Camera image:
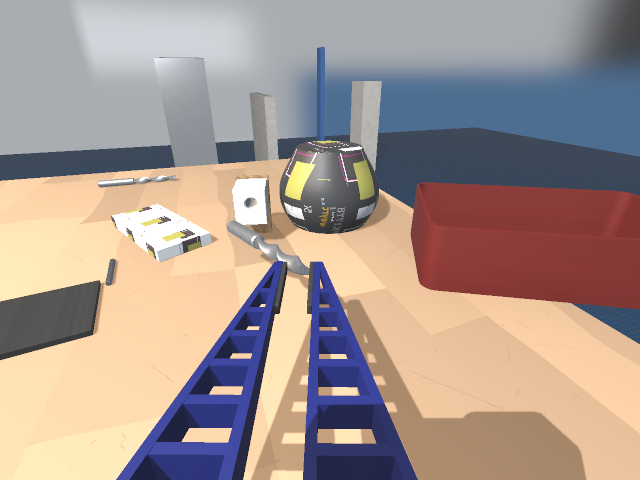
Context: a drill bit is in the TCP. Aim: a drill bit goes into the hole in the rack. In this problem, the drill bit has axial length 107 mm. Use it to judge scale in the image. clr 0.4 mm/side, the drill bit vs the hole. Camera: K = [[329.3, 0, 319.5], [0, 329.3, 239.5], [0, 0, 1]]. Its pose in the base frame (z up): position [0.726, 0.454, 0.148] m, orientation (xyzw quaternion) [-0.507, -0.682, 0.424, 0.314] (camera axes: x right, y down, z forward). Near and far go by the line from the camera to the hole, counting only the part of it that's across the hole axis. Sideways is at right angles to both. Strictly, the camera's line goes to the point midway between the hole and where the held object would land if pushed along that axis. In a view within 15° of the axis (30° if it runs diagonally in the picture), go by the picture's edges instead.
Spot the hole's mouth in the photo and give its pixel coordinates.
(251, 204)

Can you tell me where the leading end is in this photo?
(232, 226)

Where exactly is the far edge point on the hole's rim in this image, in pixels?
(249, 209)

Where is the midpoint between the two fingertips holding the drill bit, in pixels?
(298, 265)

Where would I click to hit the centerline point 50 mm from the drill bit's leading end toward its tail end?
(259, 242)

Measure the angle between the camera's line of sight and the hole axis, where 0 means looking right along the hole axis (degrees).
21°

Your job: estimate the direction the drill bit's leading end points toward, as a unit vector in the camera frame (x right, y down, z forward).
[-0.57, -0.25, 0.78]

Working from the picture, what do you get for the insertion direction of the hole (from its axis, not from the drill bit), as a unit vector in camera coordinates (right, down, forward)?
[-0.10, -0.44, 0.89]

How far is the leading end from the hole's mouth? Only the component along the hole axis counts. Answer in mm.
Hard to tell at this size: roughly 31 to 63 mm. A closer look would settle it.

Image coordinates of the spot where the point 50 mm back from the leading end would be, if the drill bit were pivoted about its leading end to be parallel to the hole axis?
(222, 257)

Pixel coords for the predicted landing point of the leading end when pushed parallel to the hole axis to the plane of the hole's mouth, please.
(238, 208)

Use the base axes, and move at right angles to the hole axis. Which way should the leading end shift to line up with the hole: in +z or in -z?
+z

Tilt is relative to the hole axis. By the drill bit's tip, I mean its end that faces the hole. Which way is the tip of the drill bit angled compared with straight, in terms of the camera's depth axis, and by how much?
Away from the camera, 18°

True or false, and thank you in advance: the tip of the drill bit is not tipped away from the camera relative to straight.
False

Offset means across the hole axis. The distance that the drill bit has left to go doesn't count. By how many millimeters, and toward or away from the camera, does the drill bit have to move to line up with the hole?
7.7 mm toward the camera.

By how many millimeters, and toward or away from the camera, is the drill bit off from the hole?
7.7 mm away from the camera.

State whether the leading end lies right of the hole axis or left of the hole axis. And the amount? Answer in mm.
Left, 9.4 mm

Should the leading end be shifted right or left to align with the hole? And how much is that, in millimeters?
Right, 9.4 mm

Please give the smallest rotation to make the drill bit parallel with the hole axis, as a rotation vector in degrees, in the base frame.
[-3, 7, -29]

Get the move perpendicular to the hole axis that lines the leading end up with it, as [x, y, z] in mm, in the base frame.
[-4.4, 10.6, 3.8]

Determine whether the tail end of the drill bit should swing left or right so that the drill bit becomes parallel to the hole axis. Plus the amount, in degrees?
Left, 24°
